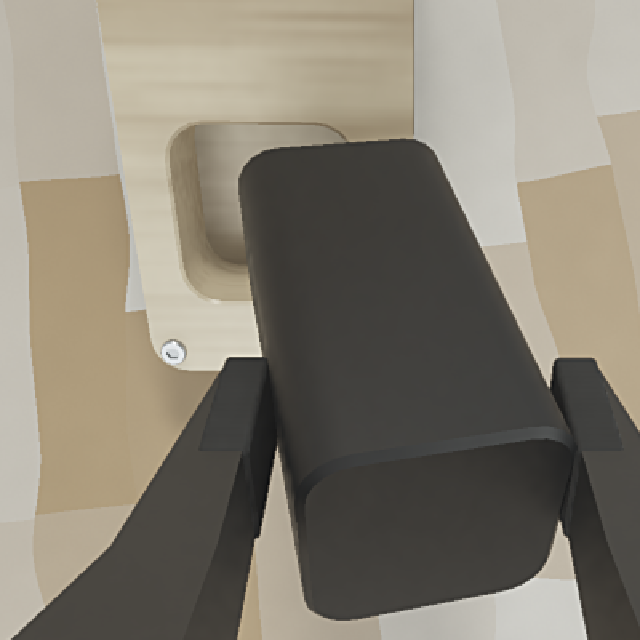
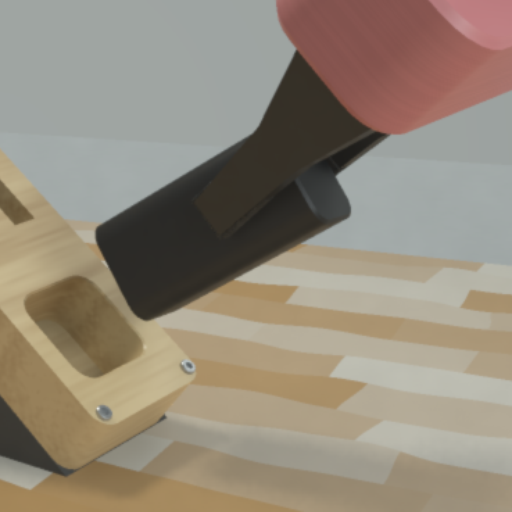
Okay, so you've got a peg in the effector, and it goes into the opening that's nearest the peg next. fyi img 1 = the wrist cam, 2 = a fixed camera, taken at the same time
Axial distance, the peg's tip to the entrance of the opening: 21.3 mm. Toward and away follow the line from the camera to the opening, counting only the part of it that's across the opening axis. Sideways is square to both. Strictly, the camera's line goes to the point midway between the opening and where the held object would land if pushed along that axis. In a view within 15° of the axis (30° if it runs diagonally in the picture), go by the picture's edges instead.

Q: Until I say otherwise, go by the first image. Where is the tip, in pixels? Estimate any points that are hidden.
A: [342, 229]

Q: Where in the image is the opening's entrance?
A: [265, 218]

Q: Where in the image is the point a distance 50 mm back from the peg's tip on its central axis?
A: [391, 390]

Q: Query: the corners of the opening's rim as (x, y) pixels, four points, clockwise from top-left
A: [163, 123], [352, 126], [357, 302], [187, 301]

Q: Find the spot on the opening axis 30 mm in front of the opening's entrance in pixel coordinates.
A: [245, 259]

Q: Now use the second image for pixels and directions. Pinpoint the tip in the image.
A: [135, 270]

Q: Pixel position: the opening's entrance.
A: [85, 324]

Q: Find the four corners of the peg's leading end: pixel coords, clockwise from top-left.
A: [89, 231], [133, 221], [178, 307], [136, 322]

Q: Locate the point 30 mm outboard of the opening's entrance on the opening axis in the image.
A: [123, 275]

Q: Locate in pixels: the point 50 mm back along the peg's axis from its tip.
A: [239, 210]

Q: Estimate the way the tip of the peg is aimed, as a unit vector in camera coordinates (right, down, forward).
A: [-0.73, 0.48, 0.49]

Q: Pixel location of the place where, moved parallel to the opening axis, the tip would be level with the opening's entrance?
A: [109, 304]

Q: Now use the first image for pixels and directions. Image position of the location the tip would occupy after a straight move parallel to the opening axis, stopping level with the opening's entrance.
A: [348, 203]

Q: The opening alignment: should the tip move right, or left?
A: left

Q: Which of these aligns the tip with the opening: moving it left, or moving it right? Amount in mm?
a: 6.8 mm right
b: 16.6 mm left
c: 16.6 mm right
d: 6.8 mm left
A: b

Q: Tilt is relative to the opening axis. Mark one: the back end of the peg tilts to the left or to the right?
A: right

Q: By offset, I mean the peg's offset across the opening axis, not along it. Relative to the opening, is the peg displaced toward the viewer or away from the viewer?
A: Toward the viewer

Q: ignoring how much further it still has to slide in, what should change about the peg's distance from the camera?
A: make it farther

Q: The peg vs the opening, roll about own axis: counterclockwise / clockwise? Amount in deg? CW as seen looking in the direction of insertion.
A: 0 degrees

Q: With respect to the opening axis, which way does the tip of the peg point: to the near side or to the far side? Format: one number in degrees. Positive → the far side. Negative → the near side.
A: -11

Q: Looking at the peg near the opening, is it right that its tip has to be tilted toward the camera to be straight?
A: No

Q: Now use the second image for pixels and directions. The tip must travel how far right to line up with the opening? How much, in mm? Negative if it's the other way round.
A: -2.5

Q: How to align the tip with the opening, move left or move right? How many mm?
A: left, 2.5 mm
